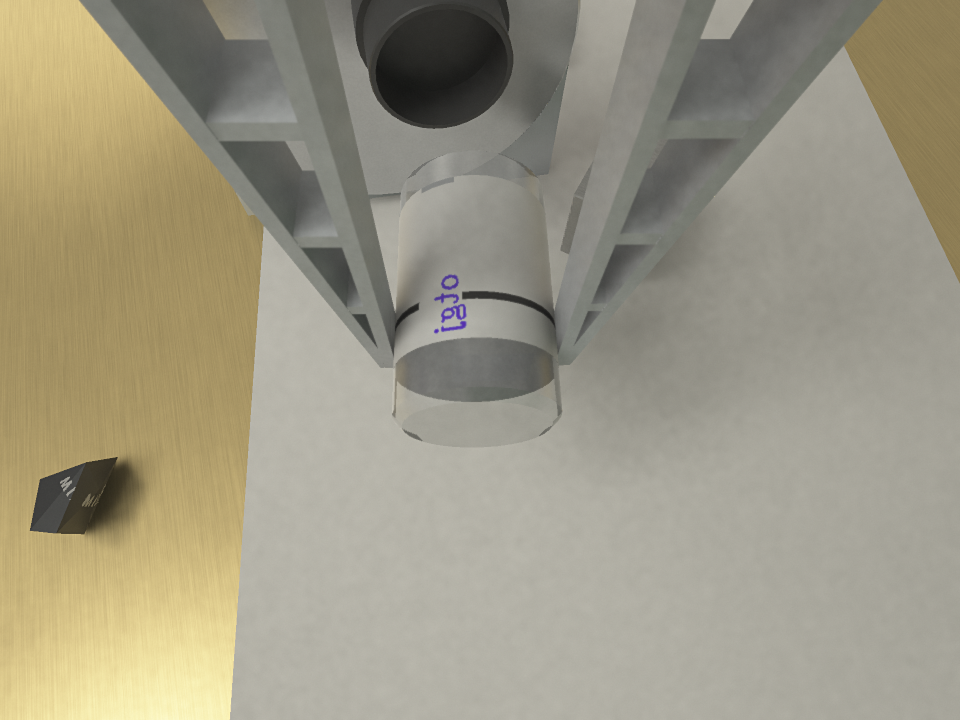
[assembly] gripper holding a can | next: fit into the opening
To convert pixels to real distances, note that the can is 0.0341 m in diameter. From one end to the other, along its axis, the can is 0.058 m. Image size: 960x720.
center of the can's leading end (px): (472, 196)
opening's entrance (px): (442, 73)
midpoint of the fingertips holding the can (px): (475, 345)
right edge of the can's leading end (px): (534, 189)
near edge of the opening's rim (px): (428, 11)
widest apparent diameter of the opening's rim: 134 px
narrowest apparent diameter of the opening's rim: 113 px
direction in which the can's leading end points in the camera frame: [-0.02, -0.91, 0.40]
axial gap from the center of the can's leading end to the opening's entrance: 43 mm
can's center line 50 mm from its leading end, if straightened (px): (515, 387)
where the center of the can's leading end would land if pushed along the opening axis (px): (443, 70)
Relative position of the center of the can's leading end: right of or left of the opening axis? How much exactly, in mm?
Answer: 0 mm
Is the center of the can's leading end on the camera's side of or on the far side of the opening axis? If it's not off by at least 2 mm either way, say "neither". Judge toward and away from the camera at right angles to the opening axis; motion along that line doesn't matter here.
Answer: neither
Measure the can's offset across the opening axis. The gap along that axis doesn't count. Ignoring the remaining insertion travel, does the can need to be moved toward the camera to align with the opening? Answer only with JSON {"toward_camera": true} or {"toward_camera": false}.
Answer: {"toward_camera": false}
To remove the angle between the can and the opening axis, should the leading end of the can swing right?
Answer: no
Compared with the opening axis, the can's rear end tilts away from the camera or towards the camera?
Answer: towards
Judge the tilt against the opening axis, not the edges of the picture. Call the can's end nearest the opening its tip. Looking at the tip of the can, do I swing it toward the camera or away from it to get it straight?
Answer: Toward
